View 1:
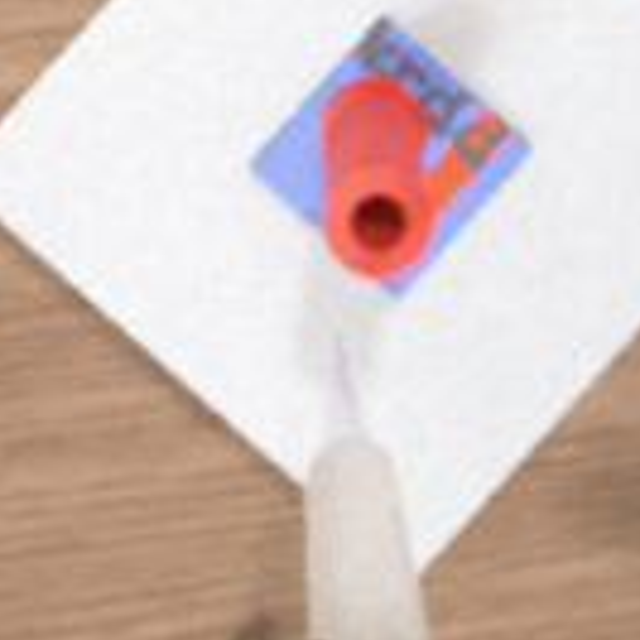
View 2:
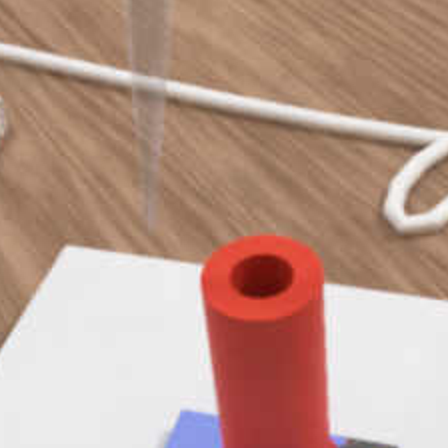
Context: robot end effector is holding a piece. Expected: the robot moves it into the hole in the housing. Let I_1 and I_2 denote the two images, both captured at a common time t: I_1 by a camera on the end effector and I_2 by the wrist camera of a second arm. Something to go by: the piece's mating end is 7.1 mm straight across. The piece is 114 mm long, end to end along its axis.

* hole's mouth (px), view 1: (378, 222)
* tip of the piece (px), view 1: (334, 335)
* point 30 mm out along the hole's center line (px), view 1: (382, 301)
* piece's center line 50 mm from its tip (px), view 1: (352, 491)
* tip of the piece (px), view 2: (150, 227)
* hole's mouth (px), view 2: (261, 275)
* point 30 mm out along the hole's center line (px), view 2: (247, 116)
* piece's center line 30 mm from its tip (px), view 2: (148, 56)
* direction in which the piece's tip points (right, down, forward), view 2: [-0.11, 0.77, 0.63]
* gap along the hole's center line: 10.6 mm
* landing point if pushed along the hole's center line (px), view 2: (158, 279)
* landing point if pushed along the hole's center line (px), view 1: (335, 306)

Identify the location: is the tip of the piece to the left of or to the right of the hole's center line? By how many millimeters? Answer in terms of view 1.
left, 7.2 mm

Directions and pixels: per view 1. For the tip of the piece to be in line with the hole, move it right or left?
right

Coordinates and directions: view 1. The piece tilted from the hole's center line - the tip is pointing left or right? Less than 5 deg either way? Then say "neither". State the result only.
neither

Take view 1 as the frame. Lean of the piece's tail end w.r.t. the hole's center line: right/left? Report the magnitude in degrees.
right, 3.4 deg

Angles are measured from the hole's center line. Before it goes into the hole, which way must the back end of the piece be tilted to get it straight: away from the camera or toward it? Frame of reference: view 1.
The back end must be tilted 6.0° away from the camera.

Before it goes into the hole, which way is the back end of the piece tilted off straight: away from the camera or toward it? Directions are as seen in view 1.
The back end is tilted 6.0° toward the camera.

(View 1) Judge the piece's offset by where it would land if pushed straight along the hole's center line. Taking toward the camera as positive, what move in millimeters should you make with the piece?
14.0 mm

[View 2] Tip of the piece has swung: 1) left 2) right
1

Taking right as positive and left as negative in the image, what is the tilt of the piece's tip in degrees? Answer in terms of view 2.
-6.8°
